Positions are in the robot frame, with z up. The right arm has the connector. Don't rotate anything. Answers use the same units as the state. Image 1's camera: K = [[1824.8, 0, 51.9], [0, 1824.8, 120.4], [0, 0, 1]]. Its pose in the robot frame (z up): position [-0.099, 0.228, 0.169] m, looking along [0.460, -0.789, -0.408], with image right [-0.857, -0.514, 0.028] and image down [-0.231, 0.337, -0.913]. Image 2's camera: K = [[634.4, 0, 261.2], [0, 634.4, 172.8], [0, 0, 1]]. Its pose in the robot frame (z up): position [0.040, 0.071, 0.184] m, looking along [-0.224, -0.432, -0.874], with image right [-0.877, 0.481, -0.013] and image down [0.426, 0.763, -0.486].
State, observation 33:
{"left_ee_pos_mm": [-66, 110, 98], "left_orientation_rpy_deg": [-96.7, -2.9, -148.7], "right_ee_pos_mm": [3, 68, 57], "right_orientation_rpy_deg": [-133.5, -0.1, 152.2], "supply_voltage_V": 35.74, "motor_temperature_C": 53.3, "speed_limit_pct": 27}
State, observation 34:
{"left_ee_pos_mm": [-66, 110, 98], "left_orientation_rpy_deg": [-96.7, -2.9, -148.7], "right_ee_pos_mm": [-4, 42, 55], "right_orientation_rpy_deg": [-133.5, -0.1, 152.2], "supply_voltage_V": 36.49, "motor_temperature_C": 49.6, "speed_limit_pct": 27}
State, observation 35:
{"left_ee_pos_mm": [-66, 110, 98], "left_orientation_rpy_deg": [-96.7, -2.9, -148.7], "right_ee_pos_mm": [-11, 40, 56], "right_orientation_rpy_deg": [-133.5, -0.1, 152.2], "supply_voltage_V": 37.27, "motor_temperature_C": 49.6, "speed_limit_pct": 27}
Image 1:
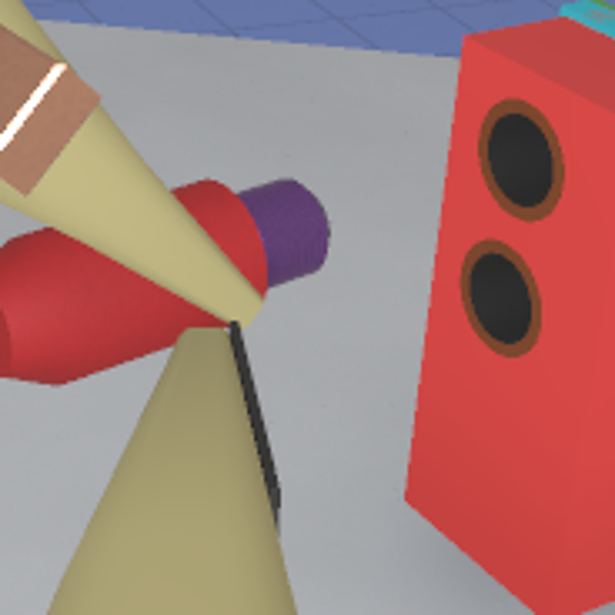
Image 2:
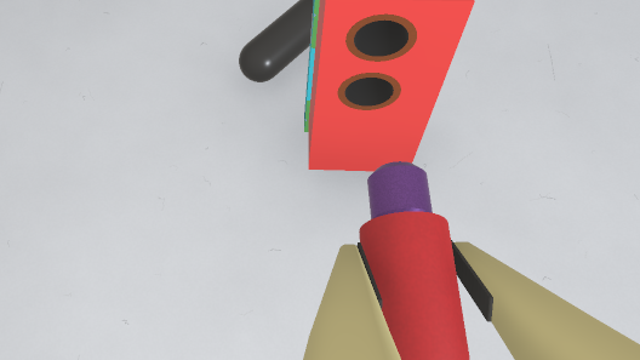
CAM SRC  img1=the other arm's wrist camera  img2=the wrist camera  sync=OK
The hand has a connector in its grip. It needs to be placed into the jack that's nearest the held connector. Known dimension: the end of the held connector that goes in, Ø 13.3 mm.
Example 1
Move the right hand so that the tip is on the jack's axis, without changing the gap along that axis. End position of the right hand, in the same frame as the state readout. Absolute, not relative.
[-10, 39, 57]
